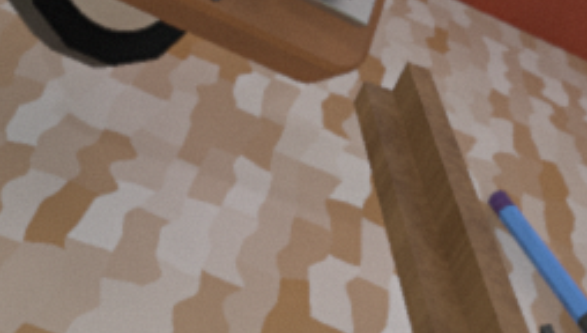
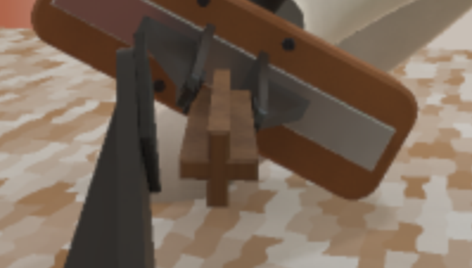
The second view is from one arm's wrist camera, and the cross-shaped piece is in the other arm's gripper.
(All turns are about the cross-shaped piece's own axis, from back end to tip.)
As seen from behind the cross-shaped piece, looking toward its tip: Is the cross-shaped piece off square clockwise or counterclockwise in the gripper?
Clockwise
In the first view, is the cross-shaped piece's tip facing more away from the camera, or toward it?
Away
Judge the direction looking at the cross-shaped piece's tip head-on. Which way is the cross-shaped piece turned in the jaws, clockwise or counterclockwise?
Counterclockwise
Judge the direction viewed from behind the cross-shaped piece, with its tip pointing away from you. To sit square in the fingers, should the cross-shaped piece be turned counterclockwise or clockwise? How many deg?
27° counterclockwise
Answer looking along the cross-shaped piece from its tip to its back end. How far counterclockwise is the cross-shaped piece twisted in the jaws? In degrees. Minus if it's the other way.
27
